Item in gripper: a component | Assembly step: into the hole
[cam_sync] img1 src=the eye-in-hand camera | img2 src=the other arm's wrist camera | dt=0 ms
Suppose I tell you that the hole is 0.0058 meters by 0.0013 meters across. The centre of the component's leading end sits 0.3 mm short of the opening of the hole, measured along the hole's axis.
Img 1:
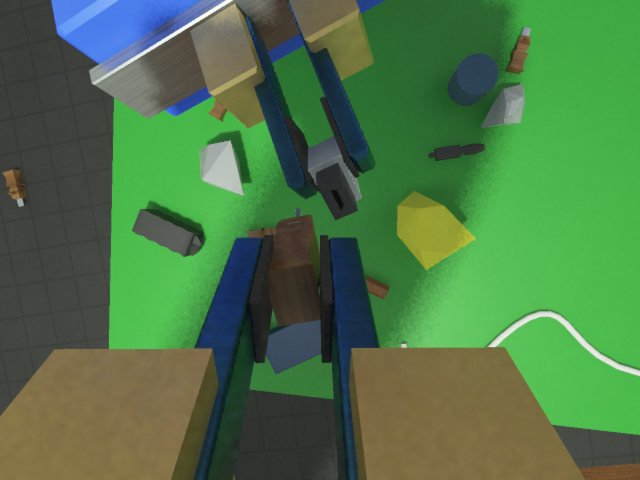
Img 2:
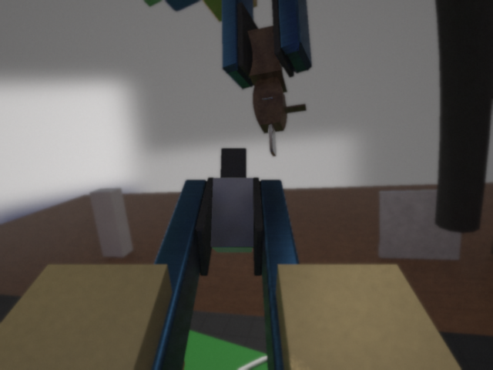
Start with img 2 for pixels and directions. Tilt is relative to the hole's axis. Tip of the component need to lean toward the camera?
Yes

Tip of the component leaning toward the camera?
No

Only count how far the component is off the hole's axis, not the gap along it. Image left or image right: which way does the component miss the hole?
Image right

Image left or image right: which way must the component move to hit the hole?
Image left

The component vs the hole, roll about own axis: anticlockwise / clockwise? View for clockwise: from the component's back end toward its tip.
Clockwise

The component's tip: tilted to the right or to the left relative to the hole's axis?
Right
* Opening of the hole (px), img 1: (337,199)
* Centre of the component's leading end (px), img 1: (300,215)
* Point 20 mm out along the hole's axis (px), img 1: (344,246)
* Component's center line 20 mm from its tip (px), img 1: (297,257)
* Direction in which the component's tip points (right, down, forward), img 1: [-0.01, -0.46, 0.89]
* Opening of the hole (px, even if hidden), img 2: (234,155)
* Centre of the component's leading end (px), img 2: (273,154)
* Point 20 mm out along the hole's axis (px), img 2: (235,89)
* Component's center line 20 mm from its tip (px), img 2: (269,84)
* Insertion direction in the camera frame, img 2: [0.00, 0.96, -0.29]
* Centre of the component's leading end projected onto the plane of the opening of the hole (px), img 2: (273,155)
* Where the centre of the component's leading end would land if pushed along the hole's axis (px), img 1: (300,215)

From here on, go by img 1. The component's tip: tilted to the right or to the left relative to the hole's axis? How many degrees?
0 degrees

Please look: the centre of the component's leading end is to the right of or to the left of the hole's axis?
Left

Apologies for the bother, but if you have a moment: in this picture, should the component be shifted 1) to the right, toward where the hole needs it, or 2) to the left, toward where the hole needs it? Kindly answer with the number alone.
1
